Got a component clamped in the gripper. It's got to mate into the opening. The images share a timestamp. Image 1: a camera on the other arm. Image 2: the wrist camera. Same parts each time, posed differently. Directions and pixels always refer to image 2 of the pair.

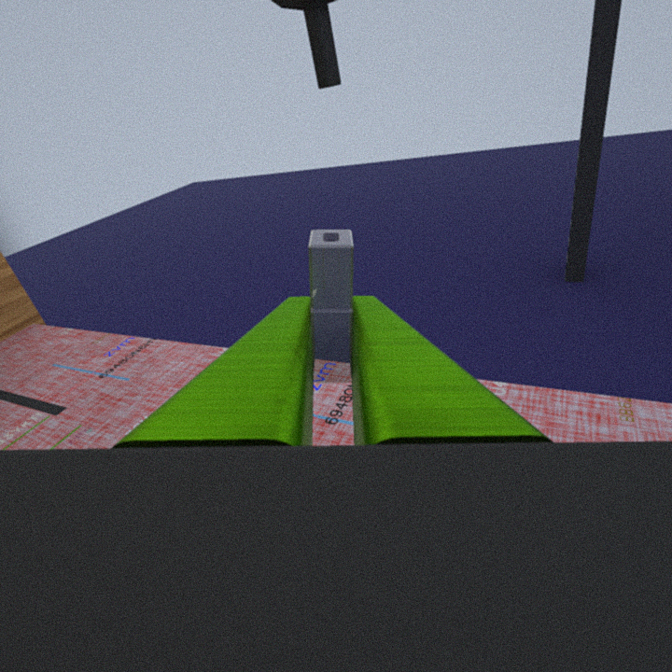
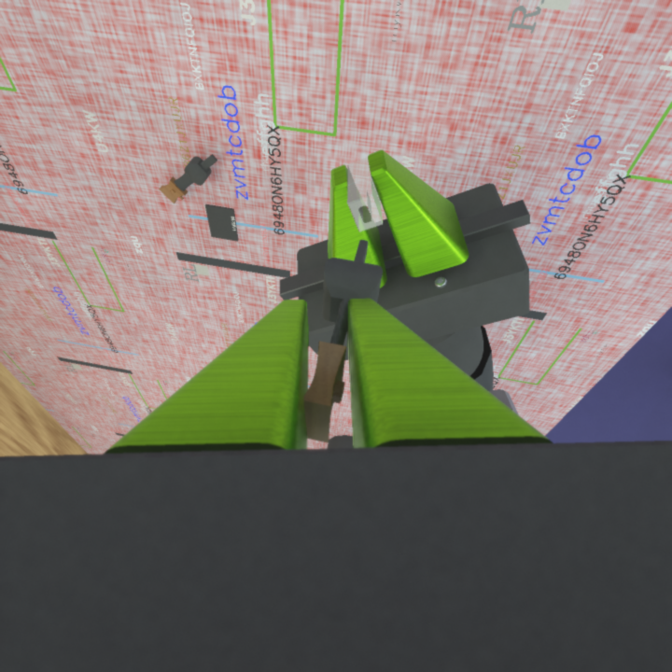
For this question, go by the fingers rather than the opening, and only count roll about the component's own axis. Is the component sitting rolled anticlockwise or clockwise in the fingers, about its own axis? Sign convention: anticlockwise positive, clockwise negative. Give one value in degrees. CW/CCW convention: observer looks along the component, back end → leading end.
-3
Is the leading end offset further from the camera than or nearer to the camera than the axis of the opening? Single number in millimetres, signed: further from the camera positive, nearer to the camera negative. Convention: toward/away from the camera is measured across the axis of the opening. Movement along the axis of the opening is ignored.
-3.9
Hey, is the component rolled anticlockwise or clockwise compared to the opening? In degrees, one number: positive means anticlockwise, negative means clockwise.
-26
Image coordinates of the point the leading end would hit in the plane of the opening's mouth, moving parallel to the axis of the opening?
(361, 204)
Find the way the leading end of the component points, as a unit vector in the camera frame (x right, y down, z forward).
[0.21, -0.74, 0.64]

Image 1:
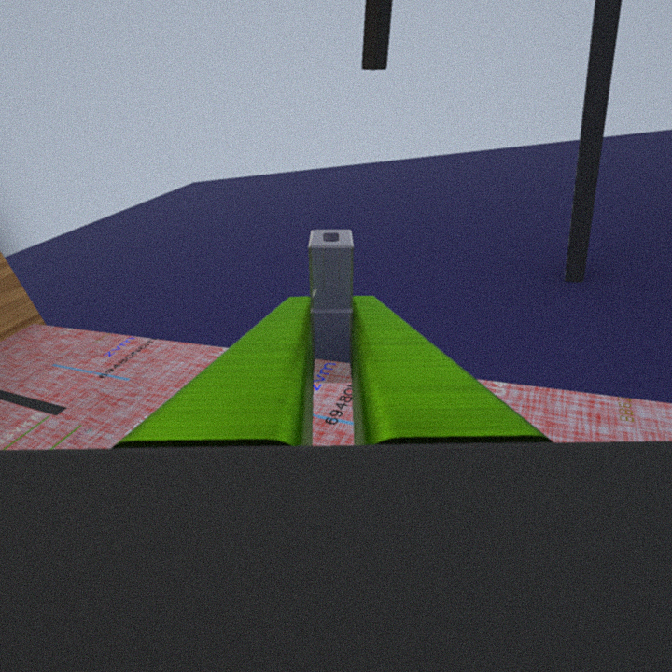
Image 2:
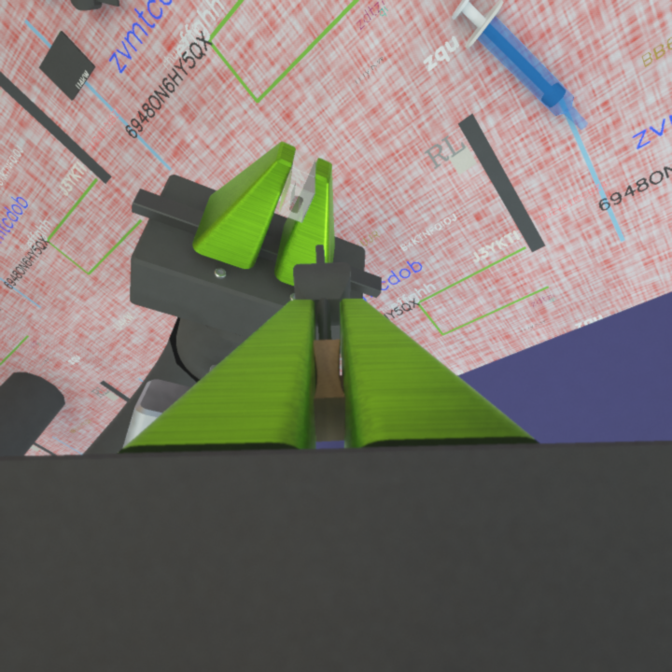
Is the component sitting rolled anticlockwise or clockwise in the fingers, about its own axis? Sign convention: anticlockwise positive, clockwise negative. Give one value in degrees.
0
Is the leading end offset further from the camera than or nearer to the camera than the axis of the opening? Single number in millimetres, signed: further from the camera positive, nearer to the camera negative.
+0.1
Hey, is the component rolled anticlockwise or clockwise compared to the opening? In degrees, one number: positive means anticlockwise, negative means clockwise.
+25
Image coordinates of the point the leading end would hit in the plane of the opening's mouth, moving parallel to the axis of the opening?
(320, 206)
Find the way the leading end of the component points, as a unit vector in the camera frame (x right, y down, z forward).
[-0.06, -0.71, 0.70]

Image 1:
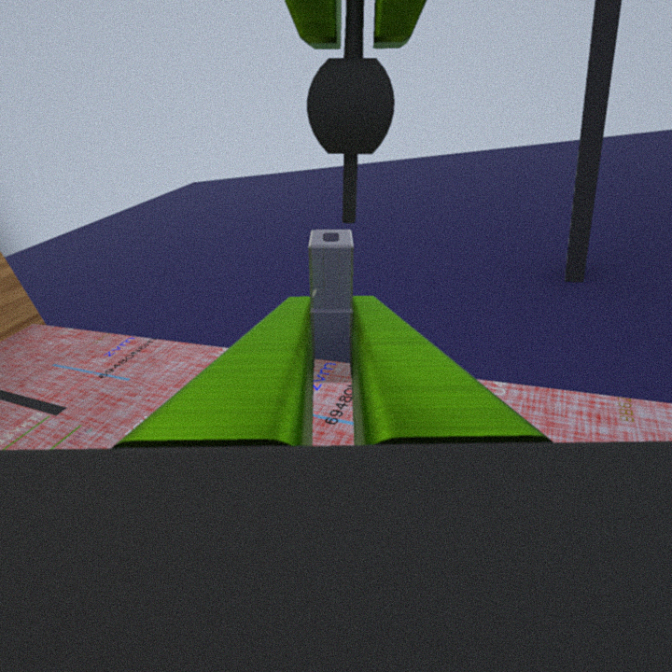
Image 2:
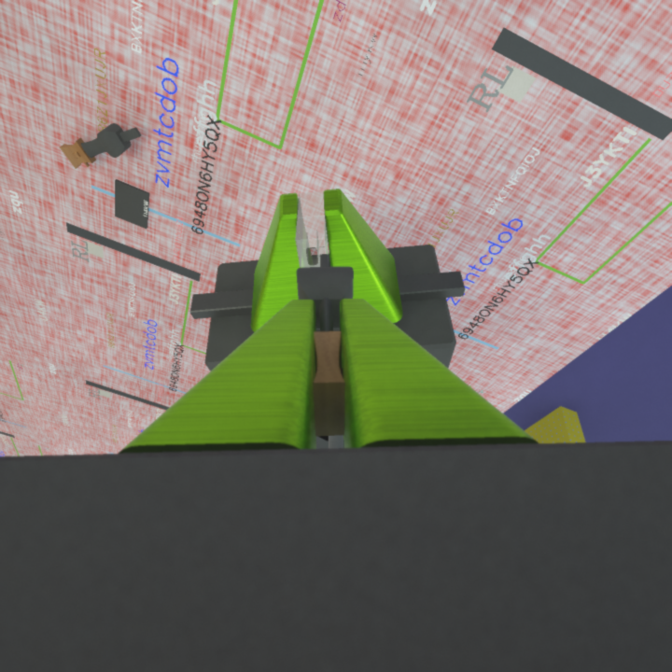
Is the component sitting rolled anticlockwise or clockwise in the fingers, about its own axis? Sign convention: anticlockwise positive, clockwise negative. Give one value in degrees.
0
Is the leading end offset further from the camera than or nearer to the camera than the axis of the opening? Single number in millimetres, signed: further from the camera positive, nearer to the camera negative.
-0.2
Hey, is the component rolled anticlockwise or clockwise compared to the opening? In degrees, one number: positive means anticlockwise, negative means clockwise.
-4
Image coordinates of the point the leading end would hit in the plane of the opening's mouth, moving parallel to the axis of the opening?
(324, 256)
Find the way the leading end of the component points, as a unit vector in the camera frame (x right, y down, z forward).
[-0.04, -0.63, 0.78]

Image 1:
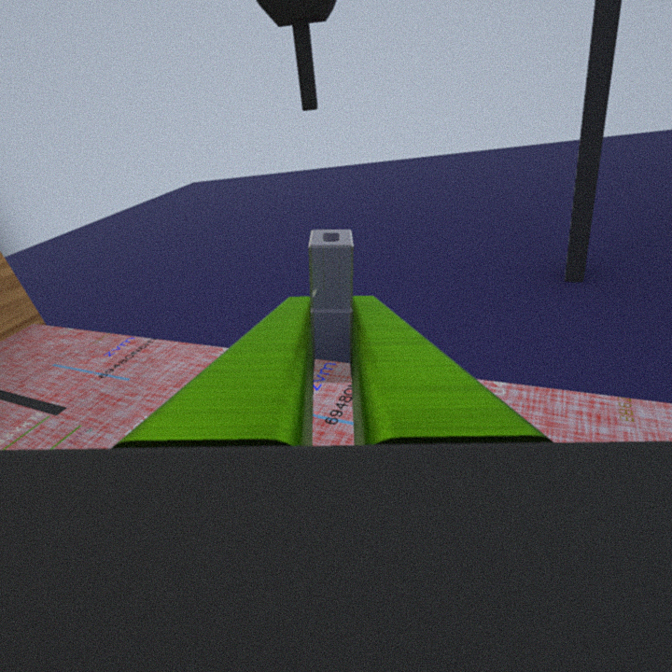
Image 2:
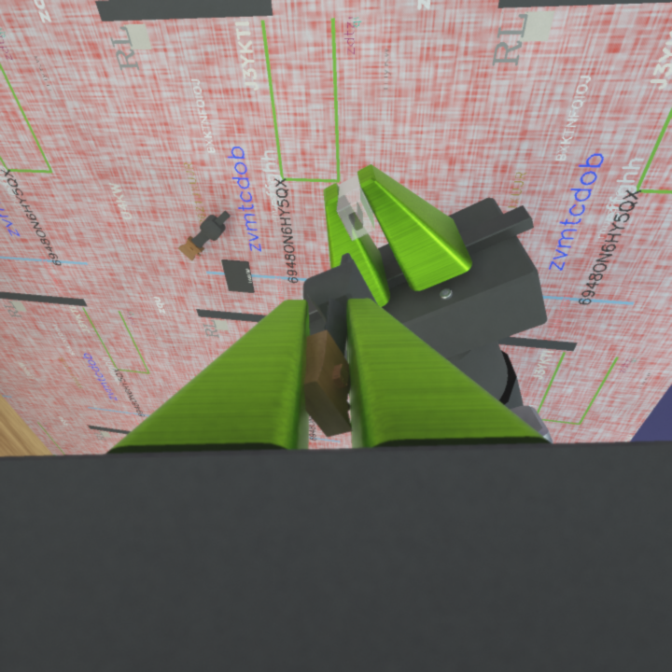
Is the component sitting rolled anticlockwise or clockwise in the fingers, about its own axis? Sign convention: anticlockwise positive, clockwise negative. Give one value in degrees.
+28
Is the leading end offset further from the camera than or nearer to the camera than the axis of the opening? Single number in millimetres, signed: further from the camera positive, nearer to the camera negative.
+3.7
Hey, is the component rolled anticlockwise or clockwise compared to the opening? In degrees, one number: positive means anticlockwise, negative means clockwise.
0
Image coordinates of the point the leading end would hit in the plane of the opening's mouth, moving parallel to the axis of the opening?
(350, 231)
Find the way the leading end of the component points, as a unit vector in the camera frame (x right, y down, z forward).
[0.12, -0.63, 0.77]

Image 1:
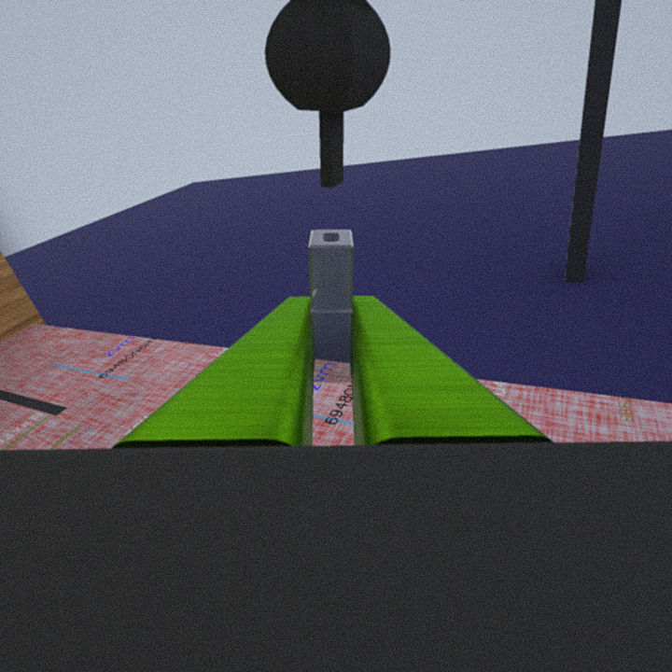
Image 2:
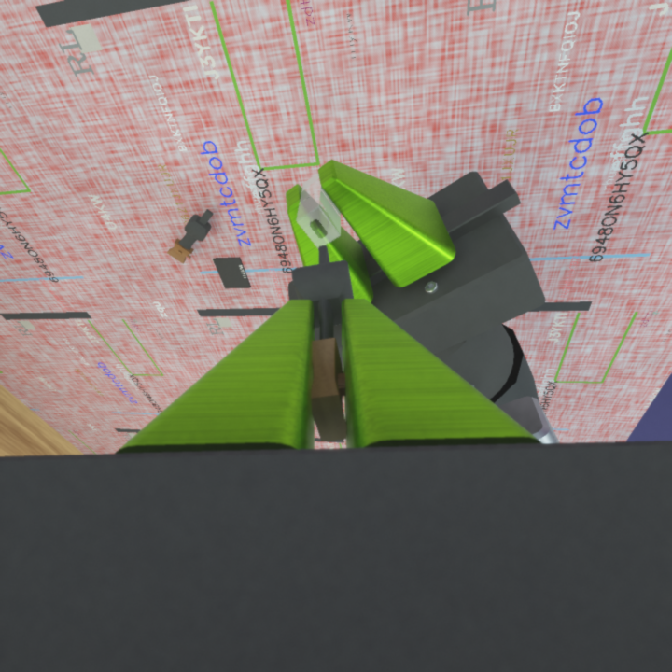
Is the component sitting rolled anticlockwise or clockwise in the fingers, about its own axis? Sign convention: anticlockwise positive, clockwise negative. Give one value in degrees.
+9
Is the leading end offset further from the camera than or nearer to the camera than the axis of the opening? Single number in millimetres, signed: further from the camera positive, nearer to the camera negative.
+2.2
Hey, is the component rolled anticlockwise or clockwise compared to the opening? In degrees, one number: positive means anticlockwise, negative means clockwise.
-25
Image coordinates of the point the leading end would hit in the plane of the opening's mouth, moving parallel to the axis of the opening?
(325, 236)
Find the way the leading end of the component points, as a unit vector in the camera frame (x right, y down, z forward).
[-0.04, -0.70, 0.71]
